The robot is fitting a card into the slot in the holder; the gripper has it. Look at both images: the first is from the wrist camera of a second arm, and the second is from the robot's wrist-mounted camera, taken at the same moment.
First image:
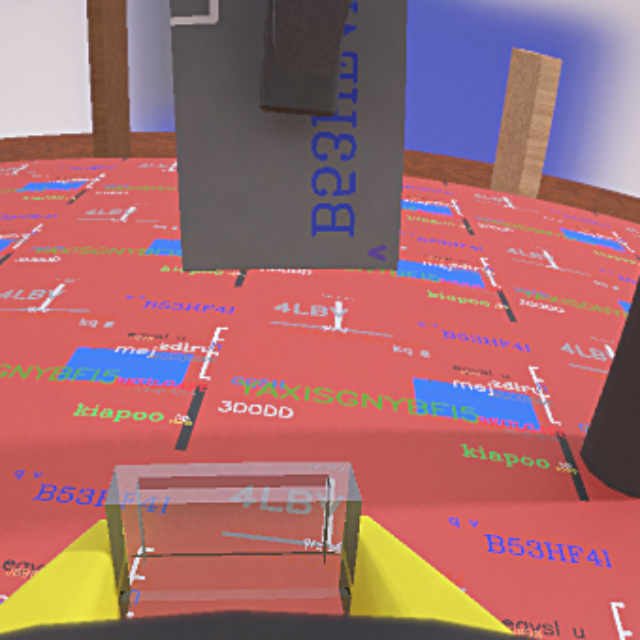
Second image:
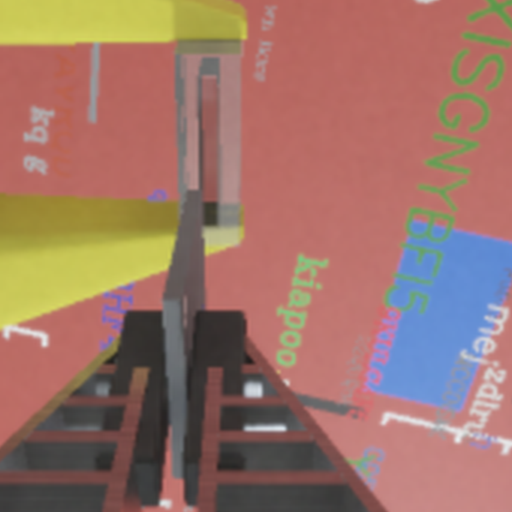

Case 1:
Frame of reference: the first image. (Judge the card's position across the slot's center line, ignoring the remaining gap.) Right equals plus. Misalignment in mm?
6.8 mm

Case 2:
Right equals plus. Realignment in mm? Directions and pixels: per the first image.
-6.8 mm
